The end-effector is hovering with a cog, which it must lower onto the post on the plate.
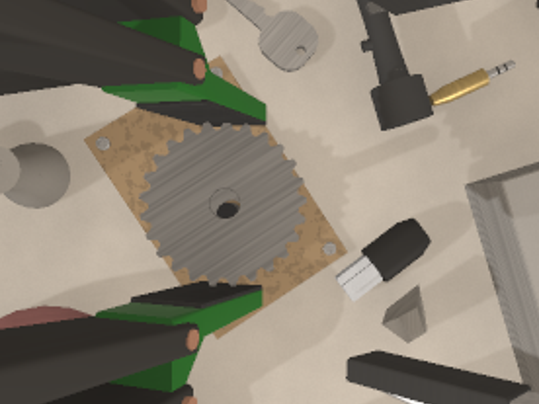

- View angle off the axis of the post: 3 degrees
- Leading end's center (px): (225, 203)
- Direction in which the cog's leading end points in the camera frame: [-0.15, 0.01, 0.99]
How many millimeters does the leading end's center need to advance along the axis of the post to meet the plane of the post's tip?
Can't tell exactly from nearly end-on: probably 7 to 27 mm. A look from the side would help.
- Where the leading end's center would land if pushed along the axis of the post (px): (227, 203)
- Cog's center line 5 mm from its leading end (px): (224, 203)
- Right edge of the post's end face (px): (237, 212)
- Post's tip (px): (227, 212)
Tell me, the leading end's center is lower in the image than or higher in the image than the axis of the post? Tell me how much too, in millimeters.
Higher, 3.1 mm
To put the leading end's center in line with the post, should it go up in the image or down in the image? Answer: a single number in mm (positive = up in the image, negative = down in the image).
-3.1
